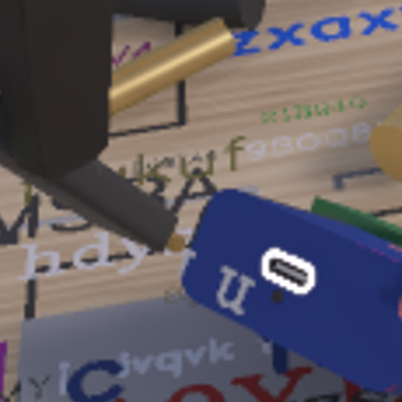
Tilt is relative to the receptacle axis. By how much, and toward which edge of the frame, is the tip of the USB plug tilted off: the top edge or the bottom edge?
13° toward the bottom edge
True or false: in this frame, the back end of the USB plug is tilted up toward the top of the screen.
True
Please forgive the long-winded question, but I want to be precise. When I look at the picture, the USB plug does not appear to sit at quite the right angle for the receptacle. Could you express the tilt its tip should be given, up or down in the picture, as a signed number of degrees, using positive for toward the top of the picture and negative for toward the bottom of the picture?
+13°
